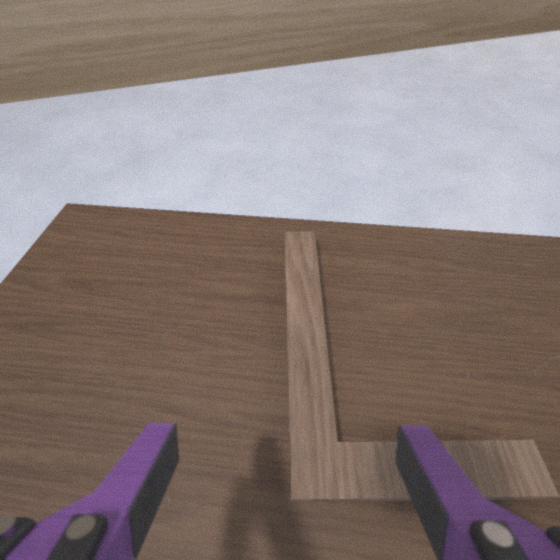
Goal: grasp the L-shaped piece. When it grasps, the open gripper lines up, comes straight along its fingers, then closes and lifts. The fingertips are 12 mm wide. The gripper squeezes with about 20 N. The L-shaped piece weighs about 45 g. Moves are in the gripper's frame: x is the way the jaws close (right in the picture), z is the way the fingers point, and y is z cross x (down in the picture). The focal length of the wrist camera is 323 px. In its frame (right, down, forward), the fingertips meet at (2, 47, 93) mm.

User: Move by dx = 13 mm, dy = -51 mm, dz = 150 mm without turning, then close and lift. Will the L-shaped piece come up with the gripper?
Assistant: No
